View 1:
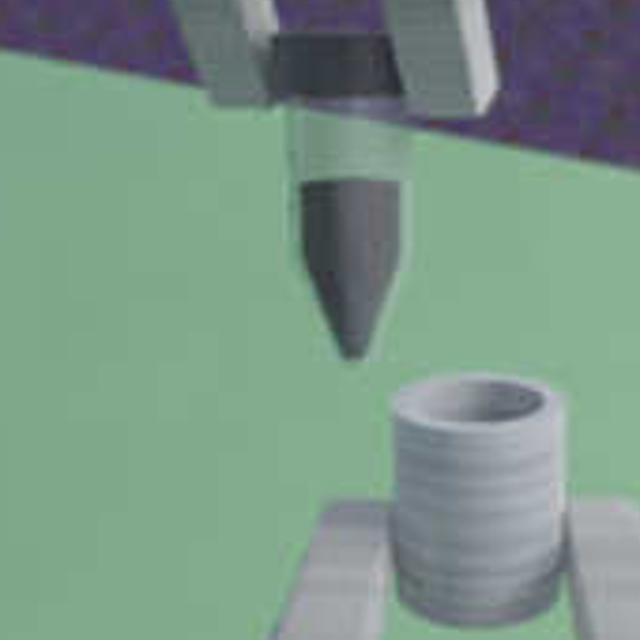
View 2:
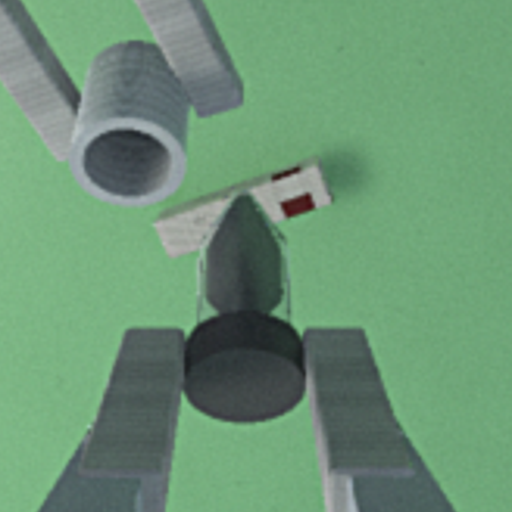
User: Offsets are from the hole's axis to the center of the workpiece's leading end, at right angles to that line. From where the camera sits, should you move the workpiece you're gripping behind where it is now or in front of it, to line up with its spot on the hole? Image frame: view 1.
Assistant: In front
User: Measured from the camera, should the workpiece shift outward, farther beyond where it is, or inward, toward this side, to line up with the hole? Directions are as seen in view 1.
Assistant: Inward
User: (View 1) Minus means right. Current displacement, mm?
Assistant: 15.2 mm
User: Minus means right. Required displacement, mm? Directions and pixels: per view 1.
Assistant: -15.2 mm
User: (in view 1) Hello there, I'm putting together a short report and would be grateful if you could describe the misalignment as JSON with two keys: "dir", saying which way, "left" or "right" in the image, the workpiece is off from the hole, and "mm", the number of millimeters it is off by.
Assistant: {"dir": "left", "mm": 15.2}
